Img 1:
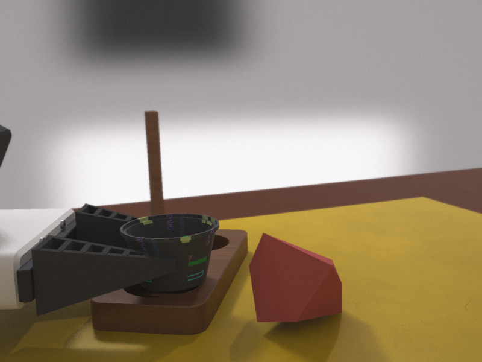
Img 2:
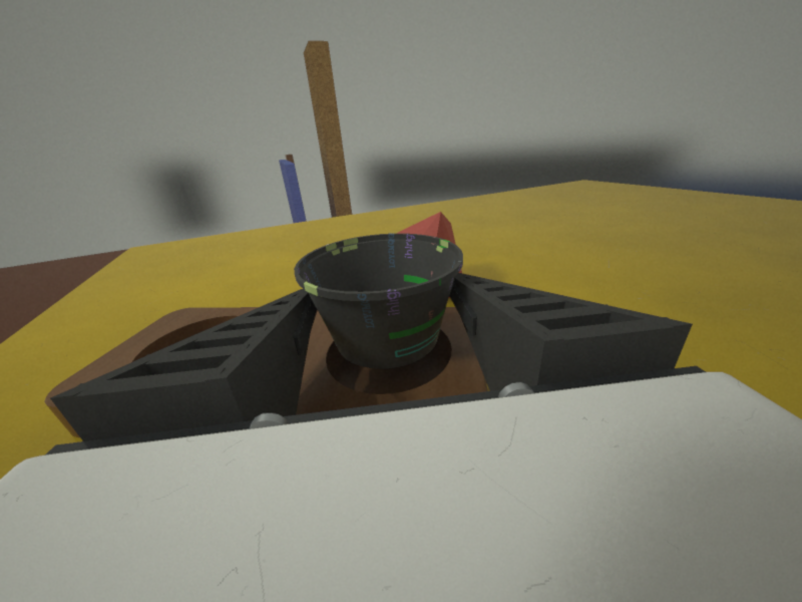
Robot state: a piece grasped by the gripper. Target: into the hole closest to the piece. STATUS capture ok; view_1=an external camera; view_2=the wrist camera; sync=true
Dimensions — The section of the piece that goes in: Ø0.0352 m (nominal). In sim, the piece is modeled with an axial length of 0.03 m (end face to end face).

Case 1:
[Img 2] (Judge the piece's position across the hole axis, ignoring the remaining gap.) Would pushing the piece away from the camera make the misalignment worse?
Yes
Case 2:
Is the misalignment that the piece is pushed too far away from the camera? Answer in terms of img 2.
Yes
